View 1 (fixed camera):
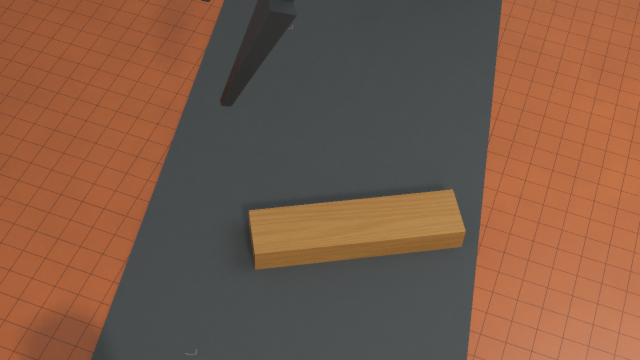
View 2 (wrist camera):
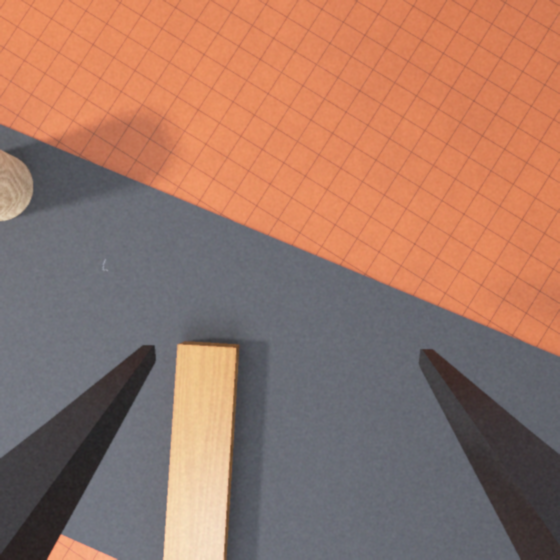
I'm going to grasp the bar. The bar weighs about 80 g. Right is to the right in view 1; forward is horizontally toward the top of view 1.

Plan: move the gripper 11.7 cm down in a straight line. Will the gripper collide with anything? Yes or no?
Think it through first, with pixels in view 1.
Path of the gripper's tip: (214, 49) to (221, 161)
Height above the table: 15.8 cm to 4.1 cm
Nothing is in the way.
Answer: No
